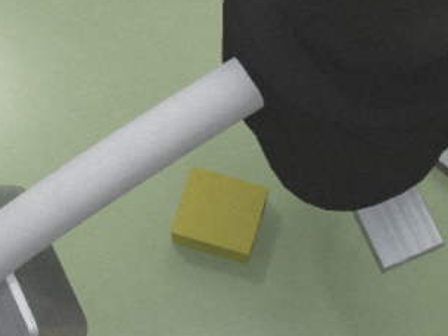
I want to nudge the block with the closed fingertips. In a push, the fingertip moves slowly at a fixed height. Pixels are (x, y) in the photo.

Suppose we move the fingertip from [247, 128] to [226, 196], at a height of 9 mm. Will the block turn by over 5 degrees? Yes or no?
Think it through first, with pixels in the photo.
In the photo, it goes mostly down.
The center of mass is at [219, 215].
The push's line passes through the center of mass.
Pushing down, through the center of mass, slides it with almost no turn.
Answer: No
